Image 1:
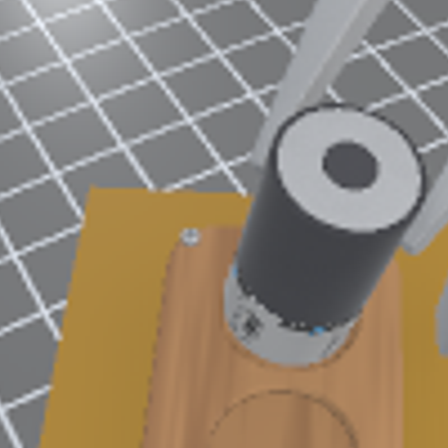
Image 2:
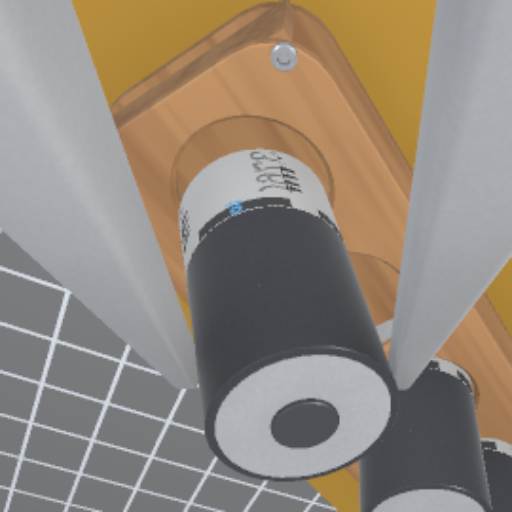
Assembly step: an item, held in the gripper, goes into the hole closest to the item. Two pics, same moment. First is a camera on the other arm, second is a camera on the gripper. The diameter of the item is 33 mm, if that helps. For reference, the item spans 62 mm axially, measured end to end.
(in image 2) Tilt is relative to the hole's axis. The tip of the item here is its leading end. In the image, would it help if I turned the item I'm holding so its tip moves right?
Yes

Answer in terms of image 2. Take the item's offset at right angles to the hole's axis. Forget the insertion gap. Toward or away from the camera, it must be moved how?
Toward the camera

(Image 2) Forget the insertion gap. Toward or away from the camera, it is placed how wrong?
Too far away from the camera

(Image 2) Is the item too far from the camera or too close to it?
Too far from the camera, by 2.3 mm.

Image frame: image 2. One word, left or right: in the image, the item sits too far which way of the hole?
right
